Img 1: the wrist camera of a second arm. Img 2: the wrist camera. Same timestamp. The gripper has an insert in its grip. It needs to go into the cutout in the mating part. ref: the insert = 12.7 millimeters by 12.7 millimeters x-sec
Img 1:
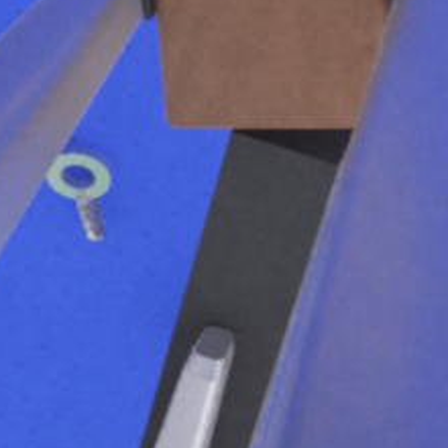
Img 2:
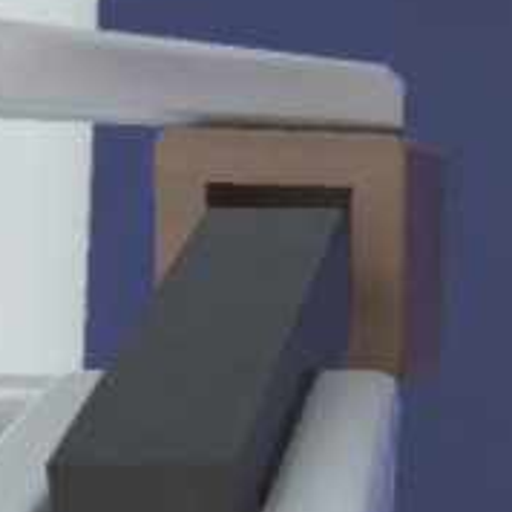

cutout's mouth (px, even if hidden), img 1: (303, 86)
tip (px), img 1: (298, 123)
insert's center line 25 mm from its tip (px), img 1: (245, 295)
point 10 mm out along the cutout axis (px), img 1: (308, 165)
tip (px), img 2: (280, 272)
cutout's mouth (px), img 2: (278, 259)
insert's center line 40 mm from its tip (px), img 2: (191, 459)
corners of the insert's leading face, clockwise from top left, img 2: (206, 208), (342, 208), (351, 335), (219, 335)
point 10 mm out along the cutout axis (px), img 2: (252, 261)
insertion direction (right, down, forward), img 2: [0.04, -0.12, 0.99]
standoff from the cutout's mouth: 5.2 mm
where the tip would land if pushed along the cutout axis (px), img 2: (293, 271)
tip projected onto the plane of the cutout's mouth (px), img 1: (296, 81)
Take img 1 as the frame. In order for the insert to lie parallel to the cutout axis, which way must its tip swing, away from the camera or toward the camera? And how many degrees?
away, 8.4 deg
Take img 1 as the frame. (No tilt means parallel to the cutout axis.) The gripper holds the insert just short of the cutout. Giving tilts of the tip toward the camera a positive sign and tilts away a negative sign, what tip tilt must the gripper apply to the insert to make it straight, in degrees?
-8.4°
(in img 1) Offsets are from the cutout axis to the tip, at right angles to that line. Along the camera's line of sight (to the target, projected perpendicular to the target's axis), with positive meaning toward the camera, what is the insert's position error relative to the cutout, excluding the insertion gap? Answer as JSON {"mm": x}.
{"mm": -1.7}
